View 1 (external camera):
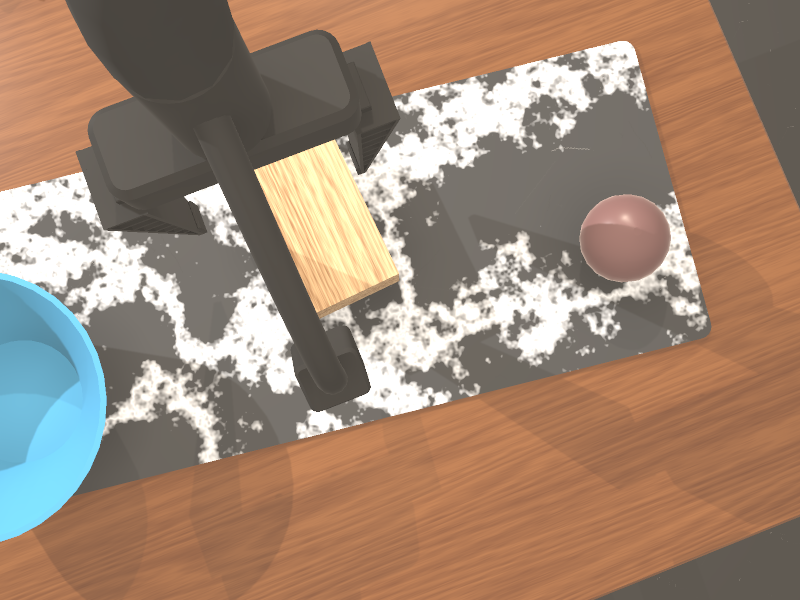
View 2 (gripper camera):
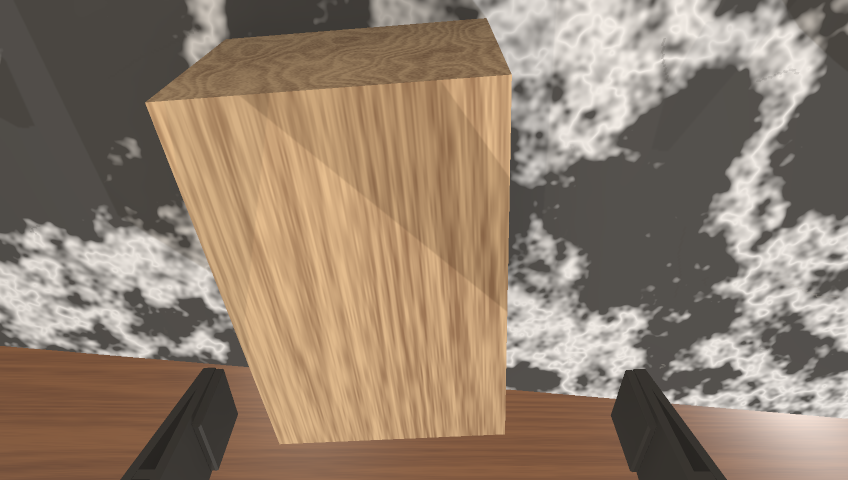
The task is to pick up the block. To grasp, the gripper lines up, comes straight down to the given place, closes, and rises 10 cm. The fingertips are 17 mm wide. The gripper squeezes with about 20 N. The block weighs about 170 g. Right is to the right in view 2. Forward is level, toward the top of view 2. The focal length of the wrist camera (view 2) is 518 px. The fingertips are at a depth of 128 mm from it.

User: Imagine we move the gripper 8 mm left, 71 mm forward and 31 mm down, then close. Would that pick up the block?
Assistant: Yes.
